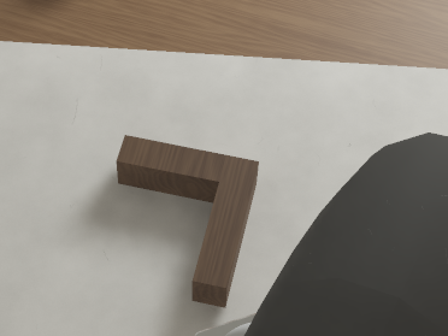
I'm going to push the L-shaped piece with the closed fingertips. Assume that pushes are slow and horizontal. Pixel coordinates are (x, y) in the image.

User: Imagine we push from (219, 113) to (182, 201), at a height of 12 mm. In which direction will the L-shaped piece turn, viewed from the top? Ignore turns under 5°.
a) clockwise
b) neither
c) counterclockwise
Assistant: c
